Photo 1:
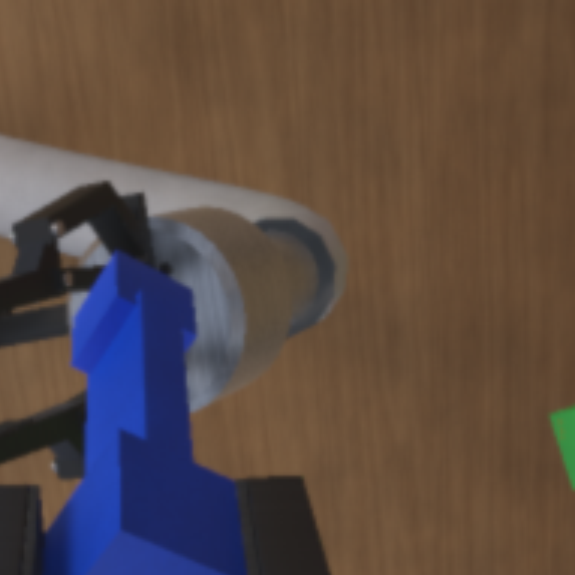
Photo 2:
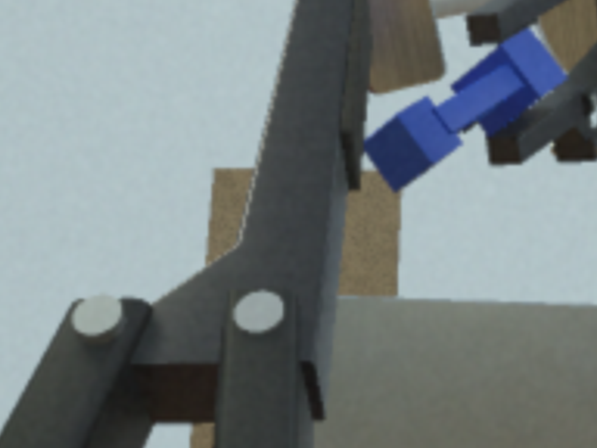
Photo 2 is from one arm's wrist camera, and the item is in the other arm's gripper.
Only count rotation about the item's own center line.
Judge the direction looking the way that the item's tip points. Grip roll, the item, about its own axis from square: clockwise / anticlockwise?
Clockwise
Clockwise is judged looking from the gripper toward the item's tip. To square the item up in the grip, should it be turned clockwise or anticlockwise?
Anticlockwise
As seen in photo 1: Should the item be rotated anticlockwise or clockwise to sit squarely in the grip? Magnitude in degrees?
Anticlockwise, 32°
